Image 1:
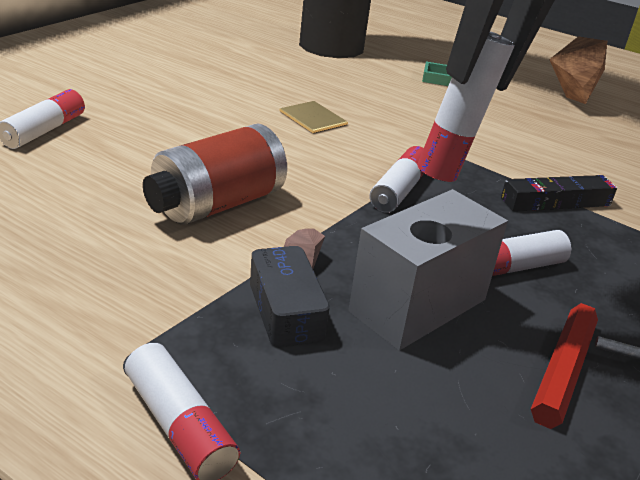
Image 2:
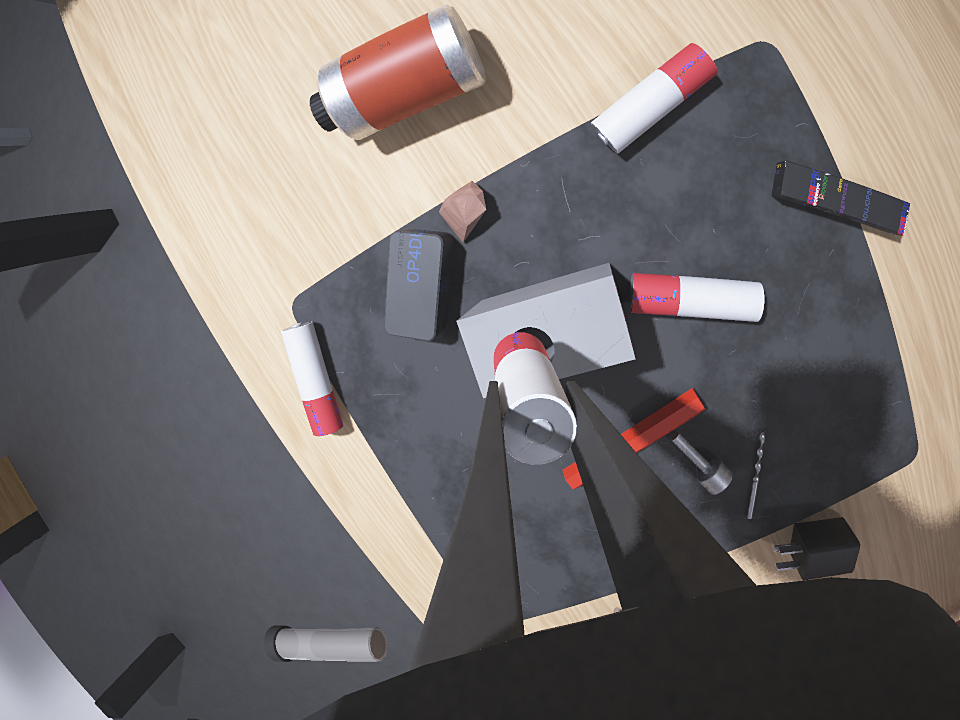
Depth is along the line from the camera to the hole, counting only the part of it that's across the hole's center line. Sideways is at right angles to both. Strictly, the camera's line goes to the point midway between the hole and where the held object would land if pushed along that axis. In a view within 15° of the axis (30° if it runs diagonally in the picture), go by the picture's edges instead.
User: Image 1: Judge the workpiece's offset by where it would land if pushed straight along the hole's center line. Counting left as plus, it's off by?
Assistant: 4 mm

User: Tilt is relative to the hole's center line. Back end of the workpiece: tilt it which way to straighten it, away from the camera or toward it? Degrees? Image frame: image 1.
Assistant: Toward the camera, 7.6°

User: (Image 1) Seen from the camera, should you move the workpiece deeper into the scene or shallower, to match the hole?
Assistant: Shallower

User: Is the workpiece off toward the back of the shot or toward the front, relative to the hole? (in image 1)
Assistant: Toward the back

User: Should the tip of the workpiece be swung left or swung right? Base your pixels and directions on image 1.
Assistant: It should be swung right.

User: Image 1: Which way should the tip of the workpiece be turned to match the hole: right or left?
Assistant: Right
